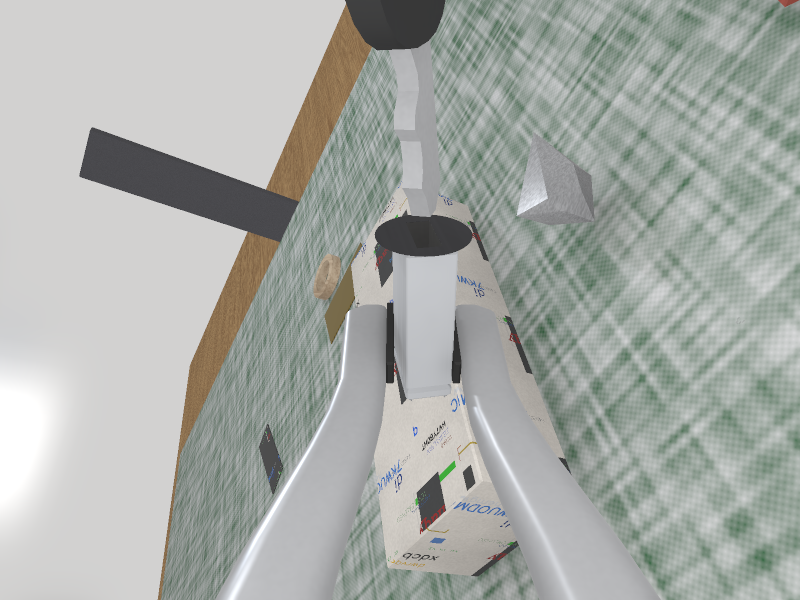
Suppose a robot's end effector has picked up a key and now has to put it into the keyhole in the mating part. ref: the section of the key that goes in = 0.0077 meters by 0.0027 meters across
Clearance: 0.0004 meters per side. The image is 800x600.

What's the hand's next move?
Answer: Tilt the key's tail end 5.5° right, pivoting on its tip. Twist it 31.6° counterclockwise, as seen from its tail end. Then push it straight in.
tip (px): (423, 212)
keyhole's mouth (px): (423, 234)
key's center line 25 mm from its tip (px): (405, 12)
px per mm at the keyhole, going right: 7.1
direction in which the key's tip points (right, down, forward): [0.11, 0.84, 0.54]
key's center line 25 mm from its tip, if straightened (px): (426, 10)
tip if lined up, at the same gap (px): (423, 211)
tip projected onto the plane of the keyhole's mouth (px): (423, 235)
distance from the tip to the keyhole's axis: 0.4 mm
